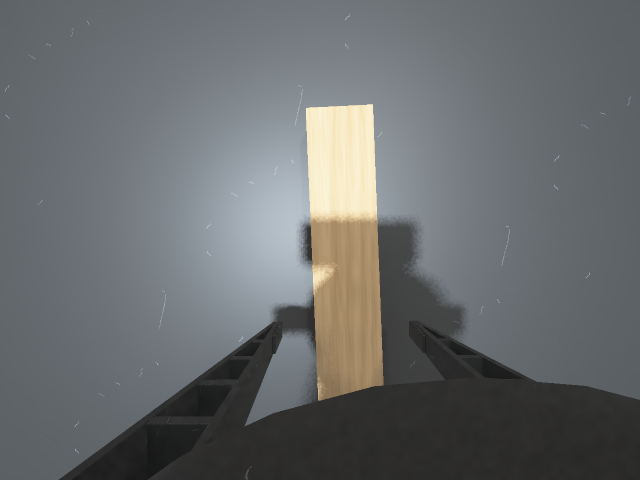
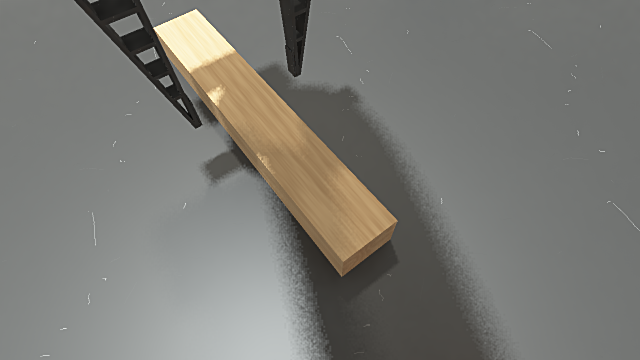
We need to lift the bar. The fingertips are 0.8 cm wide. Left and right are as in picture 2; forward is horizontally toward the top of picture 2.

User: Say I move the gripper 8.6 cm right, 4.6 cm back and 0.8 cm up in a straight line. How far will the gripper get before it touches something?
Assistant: All the way
